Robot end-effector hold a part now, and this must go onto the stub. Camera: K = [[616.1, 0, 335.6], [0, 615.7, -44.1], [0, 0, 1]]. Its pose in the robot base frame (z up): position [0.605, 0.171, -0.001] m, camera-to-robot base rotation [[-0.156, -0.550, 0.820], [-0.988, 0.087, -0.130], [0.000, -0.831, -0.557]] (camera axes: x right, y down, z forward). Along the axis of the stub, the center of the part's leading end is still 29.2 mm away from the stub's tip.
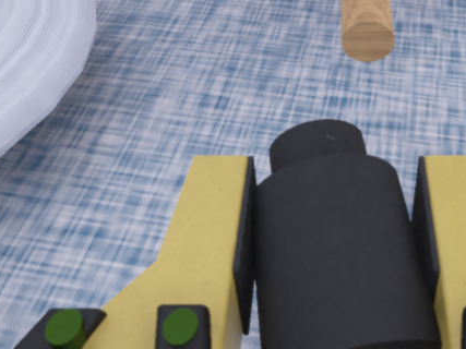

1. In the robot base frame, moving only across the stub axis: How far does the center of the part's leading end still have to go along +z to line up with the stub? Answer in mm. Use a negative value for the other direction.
-1

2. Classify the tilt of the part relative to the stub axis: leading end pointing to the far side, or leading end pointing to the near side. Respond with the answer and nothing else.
near side

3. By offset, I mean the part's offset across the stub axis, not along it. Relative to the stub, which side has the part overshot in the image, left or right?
Left

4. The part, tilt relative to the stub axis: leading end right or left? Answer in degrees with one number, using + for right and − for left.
-10

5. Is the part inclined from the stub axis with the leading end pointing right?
no

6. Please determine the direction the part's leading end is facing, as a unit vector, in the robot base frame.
[0.99, 0.03, 0.16]

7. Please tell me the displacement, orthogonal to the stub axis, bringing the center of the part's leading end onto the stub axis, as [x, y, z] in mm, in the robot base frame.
[-1.7, -10.8, -0.6]

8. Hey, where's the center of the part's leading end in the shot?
[316, 145]

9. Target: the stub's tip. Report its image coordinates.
[368, 42]

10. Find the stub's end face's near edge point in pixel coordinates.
[368, 22]

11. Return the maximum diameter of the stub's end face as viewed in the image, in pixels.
53

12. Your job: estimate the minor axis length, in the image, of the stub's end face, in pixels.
40

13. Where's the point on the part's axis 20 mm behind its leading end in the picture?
[335, 253]

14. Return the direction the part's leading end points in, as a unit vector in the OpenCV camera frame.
[-0.18, -0.67, 0.72]

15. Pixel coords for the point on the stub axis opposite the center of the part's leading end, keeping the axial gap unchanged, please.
[374, 147]

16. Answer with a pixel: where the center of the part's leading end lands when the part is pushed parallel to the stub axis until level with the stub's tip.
[319, 40]
